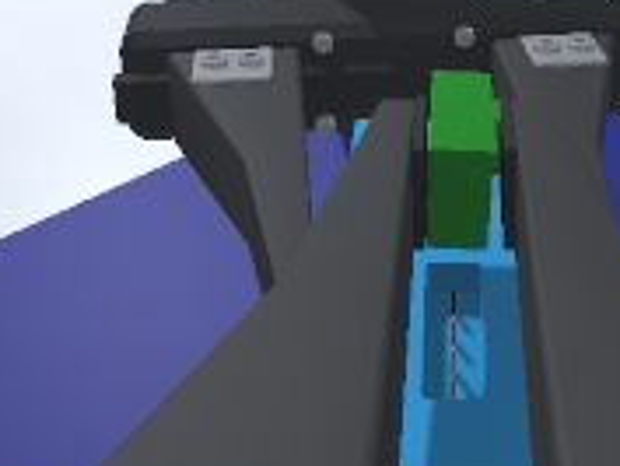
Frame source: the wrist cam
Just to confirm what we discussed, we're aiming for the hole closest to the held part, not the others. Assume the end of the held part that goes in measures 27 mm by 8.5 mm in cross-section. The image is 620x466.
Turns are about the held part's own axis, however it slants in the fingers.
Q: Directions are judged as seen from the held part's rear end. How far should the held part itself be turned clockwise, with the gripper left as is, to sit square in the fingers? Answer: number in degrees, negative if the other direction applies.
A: 1
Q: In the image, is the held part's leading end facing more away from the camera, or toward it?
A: away
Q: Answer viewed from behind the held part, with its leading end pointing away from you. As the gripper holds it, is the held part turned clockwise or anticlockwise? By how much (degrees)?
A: 1° anticlockwise
